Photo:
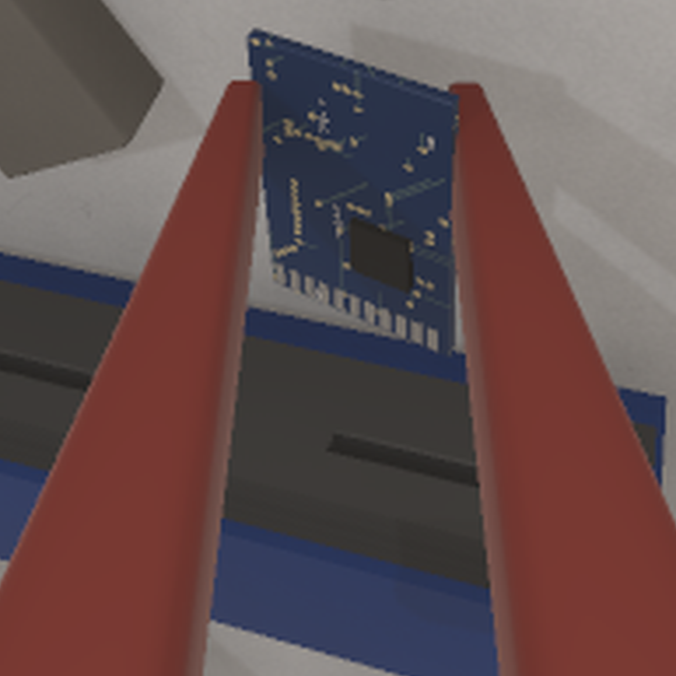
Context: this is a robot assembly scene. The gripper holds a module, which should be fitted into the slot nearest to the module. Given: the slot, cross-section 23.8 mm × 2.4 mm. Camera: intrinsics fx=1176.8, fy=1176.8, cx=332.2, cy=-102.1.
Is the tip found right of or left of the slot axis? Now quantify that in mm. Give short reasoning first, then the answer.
Tip at (361, 314), slot at (425, 462)
Gap along the axis ≈ 18.9 mm
Pushed straight in, it lands at (366, 408)
Its miss has a component of 57.8 px left
Scale that way ≈ 8.08 px/mm
Offset = 57.8 / 8.08 = 7.2 mm
Answer: 7.2 mm left

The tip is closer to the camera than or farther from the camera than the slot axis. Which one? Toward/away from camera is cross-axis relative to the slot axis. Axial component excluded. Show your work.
Tip at (361, 314), slot at (425, 462)
Gap along the axis ≈ 18.9 mm
Pushed straight in, it lands at (366, 408)
Its miss has a component of 55.3 px farther from the camera
Scale that way ≈ 7.57 px/mm
Offset = 55.3 / 7.57 = 7.3 mm
Answer: farther

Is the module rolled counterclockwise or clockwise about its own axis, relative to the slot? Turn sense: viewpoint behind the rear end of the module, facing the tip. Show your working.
Across its tip, its midline runs from (277, 278) to (451, 353)
Matched to the slot, that would run from (268, 294) to (458, 334)
So it's rolled about 13° clockwise
Answer: clockwise

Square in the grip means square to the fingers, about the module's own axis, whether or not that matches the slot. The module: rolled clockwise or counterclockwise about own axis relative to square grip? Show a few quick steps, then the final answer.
Across its tip, its midline runs from (277, 278) to (451, 353)
Square in the fingers, that would run from (264, 315) to (460, 313)
So it's rolled about 27° clockwise
Answer: clockwise

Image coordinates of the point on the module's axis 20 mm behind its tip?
(355, 197)

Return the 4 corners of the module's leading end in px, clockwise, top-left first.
(281, 273), (454, 347), (449, 358), (274, 282)

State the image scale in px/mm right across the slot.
8.3

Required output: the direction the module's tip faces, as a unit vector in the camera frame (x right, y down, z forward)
[0.05, 0.83, 0.56]

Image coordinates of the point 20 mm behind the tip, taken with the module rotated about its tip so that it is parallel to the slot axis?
(355, 197)
